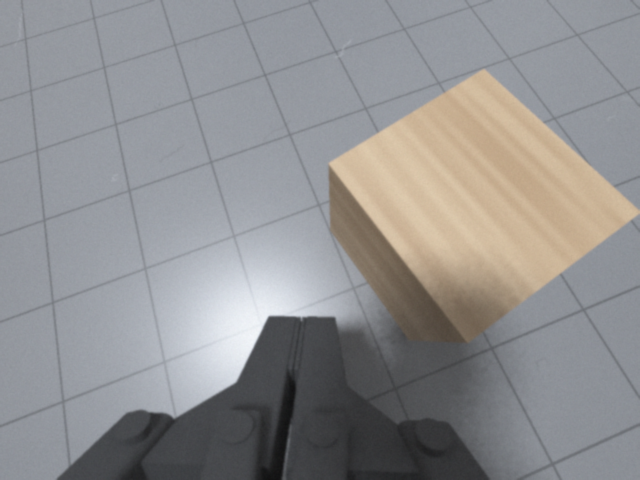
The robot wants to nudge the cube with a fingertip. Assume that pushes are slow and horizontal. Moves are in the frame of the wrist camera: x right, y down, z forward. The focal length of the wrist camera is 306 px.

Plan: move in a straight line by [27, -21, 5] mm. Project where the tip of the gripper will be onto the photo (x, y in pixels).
[405, 252]

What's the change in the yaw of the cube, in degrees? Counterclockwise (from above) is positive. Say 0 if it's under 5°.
0

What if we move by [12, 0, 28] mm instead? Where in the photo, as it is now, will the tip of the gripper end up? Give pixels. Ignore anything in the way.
[343, 312]

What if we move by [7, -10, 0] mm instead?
[330, 300]

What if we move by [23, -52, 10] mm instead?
[387, 139]
